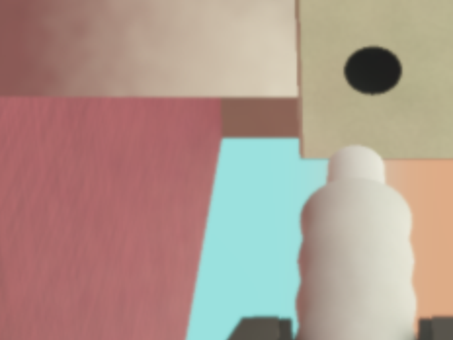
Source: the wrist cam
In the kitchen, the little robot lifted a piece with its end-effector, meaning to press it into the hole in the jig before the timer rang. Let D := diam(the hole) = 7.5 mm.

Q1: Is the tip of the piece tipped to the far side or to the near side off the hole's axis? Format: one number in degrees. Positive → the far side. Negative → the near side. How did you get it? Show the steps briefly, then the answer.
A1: Tip at (355, 167)
20 mm back along its center line: (355, 285)
If it were straight, that would be at (355, 285)
The difference has a component of 0.0 px to the near side
At about 7.36 px/mm, that's 0.0 / 7.36 = 0.0 mm
Its back end leans asin(0.0 / 20) = 0° that way
Answer: 0

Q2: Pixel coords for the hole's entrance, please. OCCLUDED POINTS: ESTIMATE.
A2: (373, 70)

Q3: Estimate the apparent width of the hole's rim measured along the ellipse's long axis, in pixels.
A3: 59 px

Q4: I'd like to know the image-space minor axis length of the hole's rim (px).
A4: 49 px

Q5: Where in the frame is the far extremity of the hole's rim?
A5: (373, 95)

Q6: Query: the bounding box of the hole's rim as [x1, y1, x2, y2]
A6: [343, 46, 402, 95]

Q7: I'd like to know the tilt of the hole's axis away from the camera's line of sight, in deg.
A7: 33°

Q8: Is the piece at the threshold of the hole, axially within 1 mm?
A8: no

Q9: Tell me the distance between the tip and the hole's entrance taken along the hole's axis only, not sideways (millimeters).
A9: 20.3 mm

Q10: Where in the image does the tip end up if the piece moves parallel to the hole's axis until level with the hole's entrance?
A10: (355, 71)
